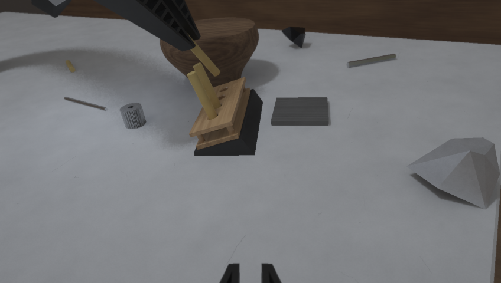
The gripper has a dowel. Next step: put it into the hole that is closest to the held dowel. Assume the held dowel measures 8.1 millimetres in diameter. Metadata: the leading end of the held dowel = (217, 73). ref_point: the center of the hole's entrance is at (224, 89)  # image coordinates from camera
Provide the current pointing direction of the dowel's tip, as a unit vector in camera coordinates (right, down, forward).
[0.52, 0.54, 0.66]
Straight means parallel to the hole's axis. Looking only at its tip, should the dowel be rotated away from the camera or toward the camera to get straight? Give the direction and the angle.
Toward the camera, 15°
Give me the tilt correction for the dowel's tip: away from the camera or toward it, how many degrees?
Toward the camera, 15°
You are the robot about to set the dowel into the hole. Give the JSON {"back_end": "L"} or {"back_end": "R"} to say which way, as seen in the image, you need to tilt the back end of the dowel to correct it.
{"back_end": "R"}
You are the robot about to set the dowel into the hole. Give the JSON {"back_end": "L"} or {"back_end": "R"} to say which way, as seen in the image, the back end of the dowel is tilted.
{"back_end": "L"}
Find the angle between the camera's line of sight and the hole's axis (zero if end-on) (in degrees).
72°
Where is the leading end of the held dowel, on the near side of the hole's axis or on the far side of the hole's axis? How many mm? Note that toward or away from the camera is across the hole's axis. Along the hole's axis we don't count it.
Unclear from this view: probably between 3.0 mm to the near side and 12.0 mm to the far side. A closer look or another angle would help.
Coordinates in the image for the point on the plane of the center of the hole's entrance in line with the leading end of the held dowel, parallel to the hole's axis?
(224, 89)
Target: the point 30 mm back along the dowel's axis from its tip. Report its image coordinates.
(198, 52)
